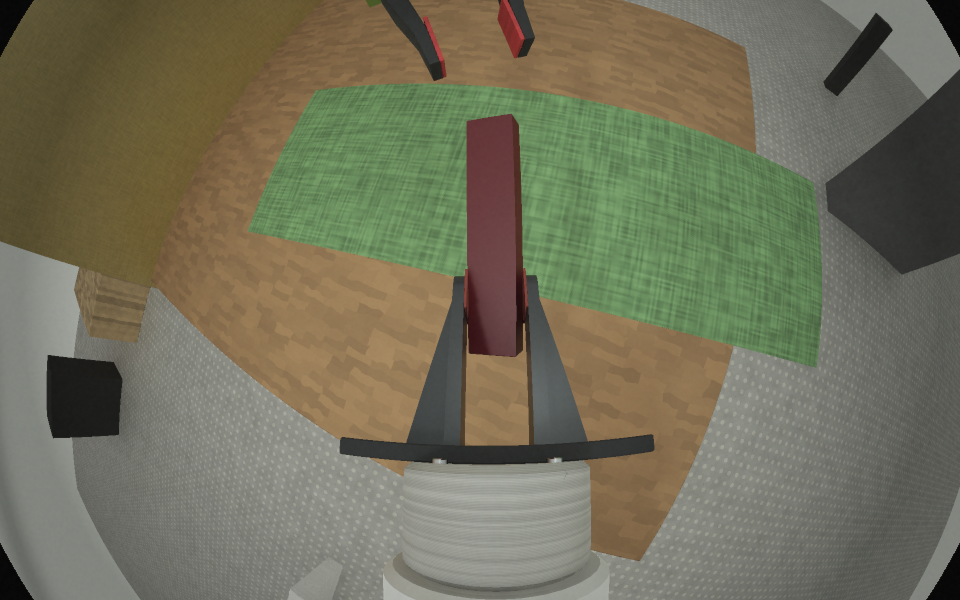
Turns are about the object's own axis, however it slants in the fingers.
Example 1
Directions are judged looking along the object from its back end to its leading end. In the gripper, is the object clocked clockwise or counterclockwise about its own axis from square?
Counterclockwise
